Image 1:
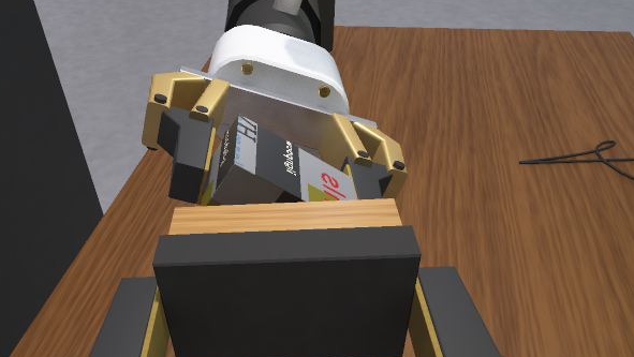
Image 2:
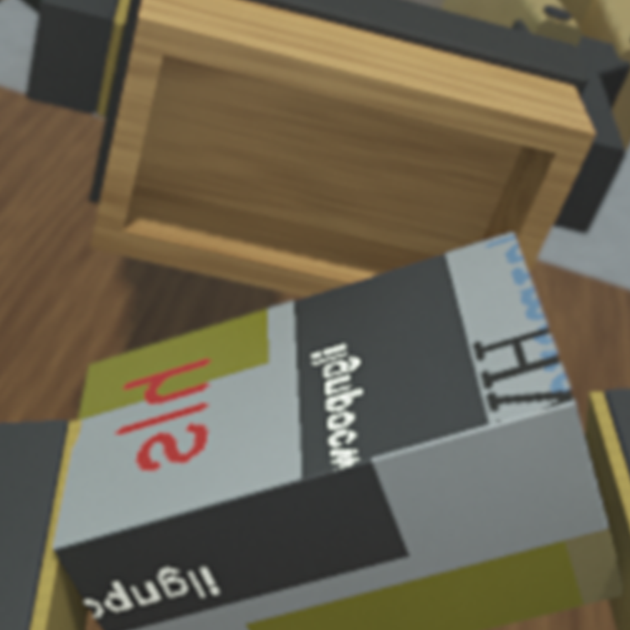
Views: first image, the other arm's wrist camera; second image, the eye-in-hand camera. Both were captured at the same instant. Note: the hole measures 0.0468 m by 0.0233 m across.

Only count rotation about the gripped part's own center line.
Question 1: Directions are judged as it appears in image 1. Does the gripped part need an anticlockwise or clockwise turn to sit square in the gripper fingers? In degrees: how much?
15° anticlockwise
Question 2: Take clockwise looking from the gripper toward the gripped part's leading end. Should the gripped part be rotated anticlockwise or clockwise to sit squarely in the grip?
Clockwise
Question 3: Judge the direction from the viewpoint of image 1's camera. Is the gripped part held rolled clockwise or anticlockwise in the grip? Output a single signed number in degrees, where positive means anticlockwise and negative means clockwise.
-15
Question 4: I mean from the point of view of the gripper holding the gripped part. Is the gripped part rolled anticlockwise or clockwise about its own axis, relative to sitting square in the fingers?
Anticlockwise
